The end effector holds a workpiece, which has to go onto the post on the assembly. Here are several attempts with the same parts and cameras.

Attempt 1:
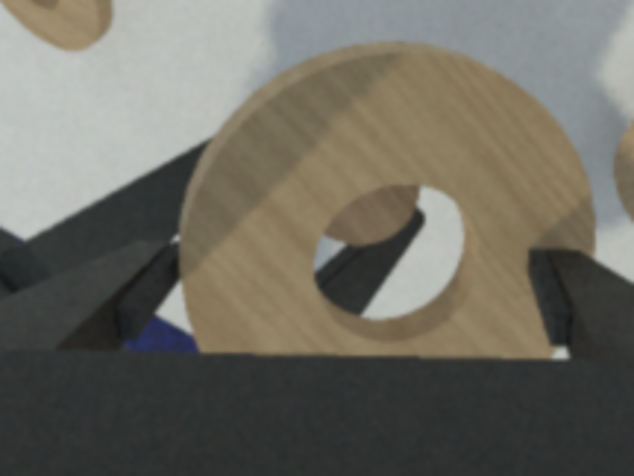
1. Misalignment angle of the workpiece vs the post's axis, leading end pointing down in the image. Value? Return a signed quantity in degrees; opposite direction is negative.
-5.6
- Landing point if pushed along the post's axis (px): (392, 196)
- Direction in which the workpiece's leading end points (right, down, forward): [-0.24, -0.39, 0.89]

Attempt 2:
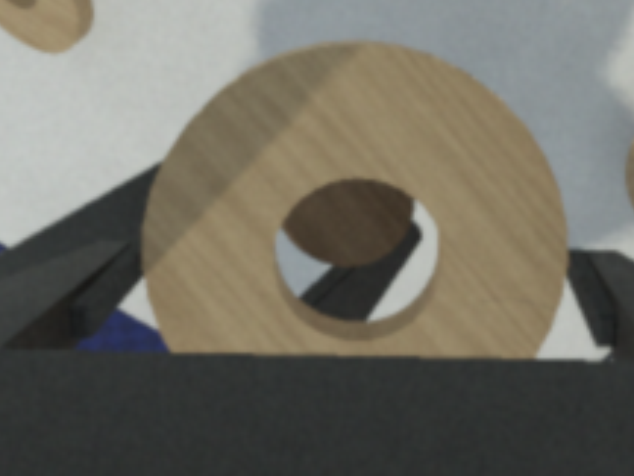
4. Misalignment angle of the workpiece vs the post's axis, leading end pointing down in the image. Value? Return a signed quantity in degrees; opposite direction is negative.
+0.2
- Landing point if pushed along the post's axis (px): (362, 225)
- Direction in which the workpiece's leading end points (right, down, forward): [-0.07, -0.30, 0.95]

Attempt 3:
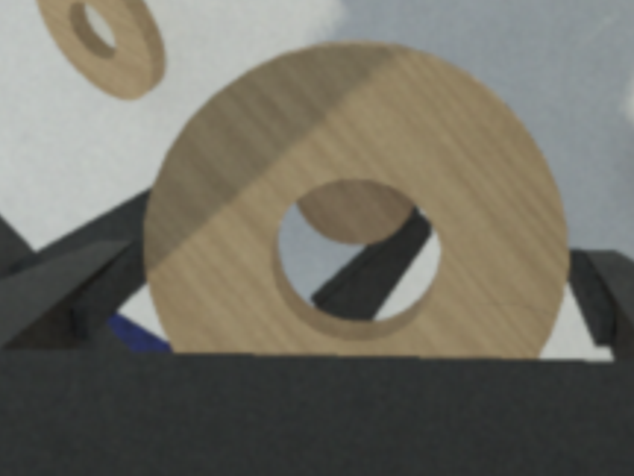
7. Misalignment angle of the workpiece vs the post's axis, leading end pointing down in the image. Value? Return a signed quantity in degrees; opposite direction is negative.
-4.9
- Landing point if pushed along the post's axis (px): (384, 211)
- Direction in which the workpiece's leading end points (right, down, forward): [0.01, -0.31, 0.95]

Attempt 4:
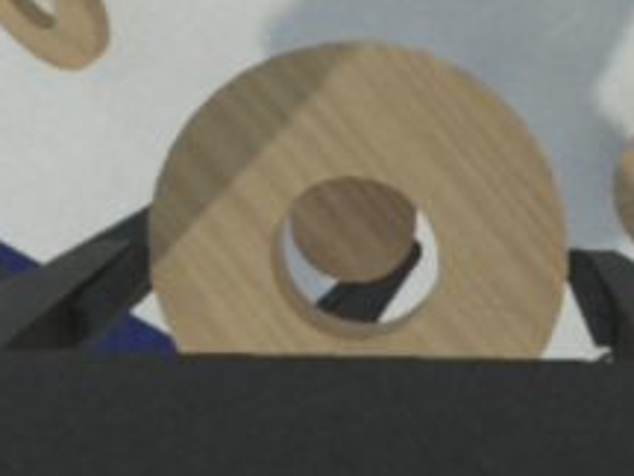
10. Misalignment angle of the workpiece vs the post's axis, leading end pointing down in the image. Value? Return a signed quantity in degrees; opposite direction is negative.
+1.9
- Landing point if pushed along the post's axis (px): (371, 200)
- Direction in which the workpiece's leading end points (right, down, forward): [0.11, -0.27, 0.96]

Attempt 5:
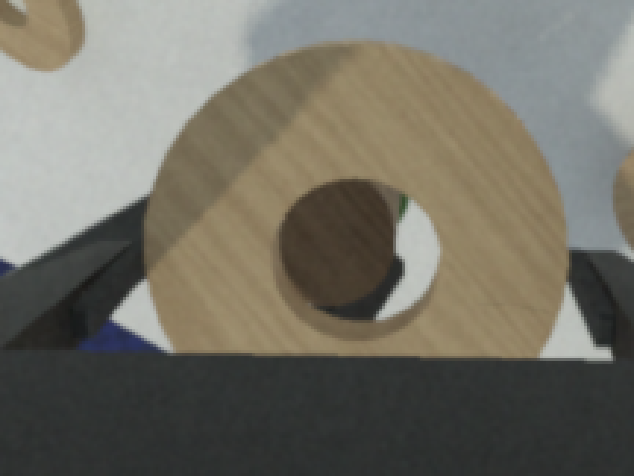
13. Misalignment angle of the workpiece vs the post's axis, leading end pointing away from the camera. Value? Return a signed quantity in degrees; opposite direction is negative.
0.0
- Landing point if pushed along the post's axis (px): (363, 227)
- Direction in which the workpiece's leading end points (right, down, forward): [0.01, -0.31, 0.95]

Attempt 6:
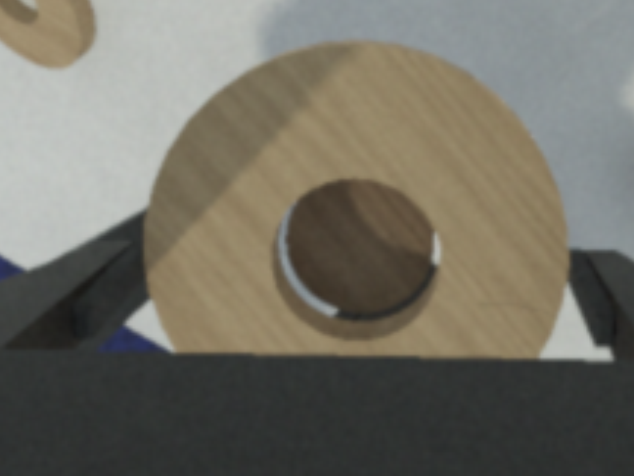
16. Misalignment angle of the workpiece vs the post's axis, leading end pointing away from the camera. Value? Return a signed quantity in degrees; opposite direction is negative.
0.0
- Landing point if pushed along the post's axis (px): (360, 241)
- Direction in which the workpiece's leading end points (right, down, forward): [0.01, -0.31, 0.95]

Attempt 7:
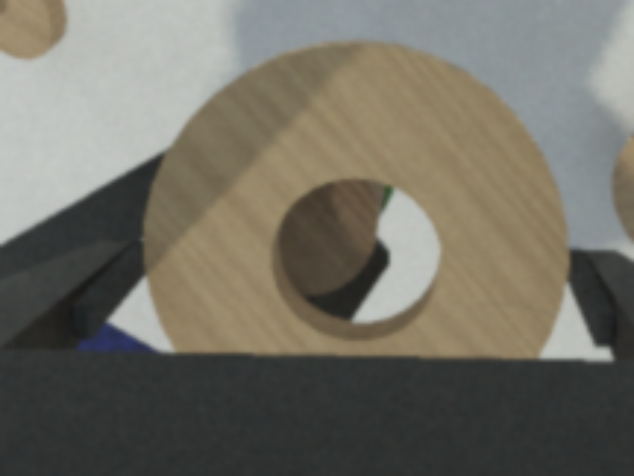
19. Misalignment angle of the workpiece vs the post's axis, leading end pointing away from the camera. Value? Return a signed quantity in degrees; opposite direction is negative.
0.0
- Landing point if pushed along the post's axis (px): (359, 245)
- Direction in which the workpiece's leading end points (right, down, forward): [0.01, -0.31, 0.95]

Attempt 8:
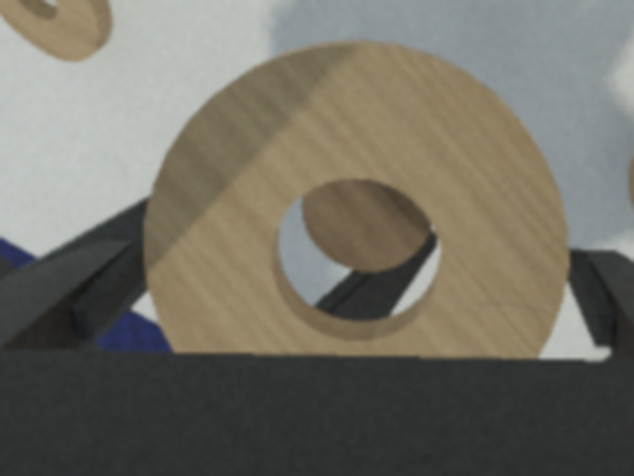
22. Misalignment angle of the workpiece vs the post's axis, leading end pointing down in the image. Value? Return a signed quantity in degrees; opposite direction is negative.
0.0
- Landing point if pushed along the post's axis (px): (367, 208)
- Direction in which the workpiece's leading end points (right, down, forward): [0.01, -0.31, 0.95]
